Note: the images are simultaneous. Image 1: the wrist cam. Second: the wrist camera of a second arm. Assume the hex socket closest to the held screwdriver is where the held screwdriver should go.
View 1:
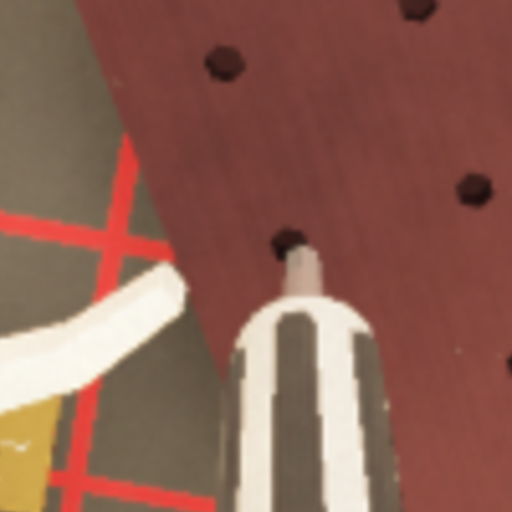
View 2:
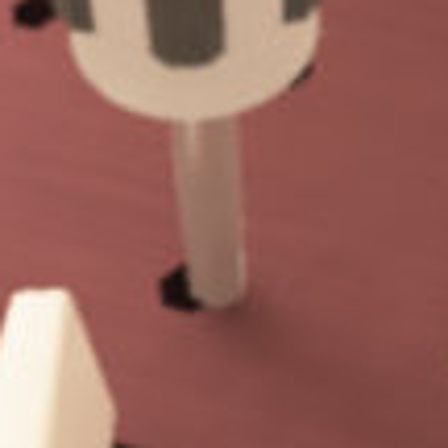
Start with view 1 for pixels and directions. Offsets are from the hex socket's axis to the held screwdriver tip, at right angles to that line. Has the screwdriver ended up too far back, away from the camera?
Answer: Yes
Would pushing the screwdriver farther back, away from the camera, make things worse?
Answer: Yes
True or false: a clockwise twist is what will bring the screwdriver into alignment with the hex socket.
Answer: False
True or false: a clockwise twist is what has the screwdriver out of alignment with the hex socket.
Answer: True
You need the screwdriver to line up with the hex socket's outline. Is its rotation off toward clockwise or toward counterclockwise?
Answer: It's off toward clockwise.
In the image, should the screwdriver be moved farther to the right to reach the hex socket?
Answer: No
